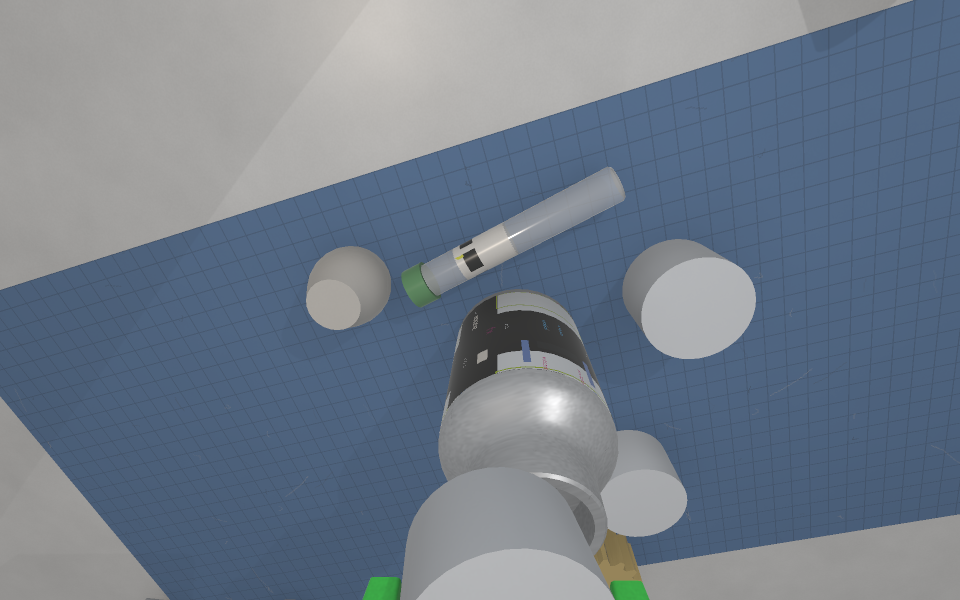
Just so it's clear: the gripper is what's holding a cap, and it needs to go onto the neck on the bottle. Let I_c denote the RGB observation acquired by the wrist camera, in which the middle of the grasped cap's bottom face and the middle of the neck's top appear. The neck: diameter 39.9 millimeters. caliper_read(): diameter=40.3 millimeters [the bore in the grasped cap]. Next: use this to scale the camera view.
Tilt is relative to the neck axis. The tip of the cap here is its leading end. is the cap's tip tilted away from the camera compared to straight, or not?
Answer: yes
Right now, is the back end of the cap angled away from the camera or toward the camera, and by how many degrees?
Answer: Toward the camera, 14 degrees
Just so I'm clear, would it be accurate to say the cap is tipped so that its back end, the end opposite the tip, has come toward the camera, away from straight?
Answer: Yes
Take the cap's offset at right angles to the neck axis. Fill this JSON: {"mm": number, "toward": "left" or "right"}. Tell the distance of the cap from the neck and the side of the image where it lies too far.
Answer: {"mm": 11, "toward": "left"}
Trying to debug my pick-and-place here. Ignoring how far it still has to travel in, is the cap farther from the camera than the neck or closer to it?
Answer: Closer
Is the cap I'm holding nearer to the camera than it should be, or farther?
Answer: It's nearer than it should be.
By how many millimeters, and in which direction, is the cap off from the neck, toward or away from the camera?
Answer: 2 mm toward the camera
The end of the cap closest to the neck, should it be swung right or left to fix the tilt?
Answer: It should be swung right.
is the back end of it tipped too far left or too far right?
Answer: right
